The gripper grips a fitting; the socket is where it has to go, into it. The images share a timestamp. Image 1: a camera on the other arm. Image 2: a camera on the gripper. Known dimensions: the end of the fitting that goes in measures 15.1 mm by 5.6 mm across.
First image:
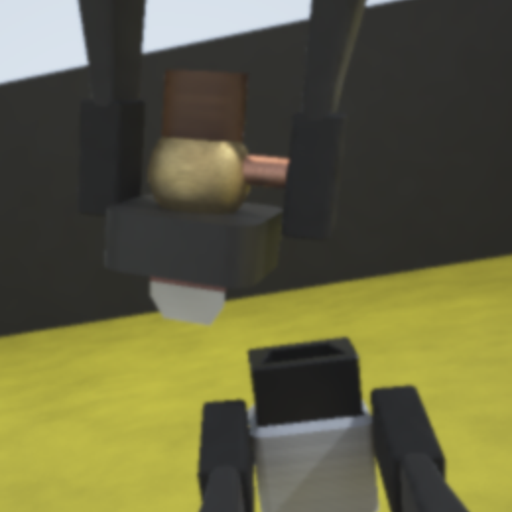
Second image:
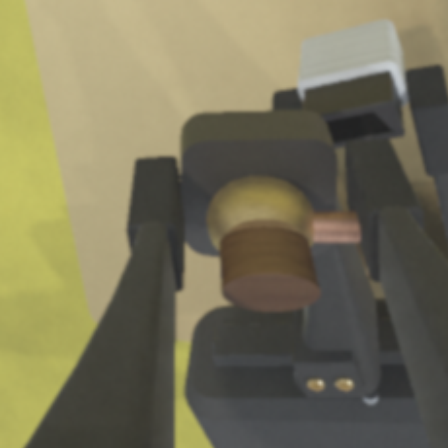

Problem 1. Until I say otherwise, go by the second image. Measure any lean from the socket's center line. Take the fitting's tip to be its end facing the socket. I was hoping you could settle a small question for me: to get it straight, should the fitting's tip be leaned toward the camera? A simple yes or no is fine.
Yes

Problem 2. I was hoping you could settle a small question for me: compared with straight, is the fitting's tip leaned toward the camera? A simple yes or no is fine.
No

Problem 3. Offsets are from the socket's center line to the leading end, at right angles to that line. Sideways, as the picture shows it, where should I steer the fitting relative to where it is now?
Further right

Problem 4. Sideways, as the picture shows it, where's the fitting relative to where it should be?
Too far left

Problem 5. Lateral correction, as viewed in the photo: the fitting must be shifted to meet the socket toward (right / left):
Right

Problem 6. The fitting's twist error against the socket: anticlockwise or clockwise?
The twist error is clockwise.

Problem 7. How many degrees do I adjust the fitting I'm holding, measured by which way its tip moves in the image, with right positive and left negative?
10°

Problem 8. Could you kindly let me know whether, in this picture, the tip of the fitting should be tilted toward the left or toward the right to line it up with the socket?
The tip should be tilted toward the right.

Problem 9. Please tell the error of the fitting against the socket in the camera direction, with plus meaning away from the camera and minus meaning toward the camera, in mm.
+1 mm

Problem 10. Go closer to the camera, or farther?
Closer.
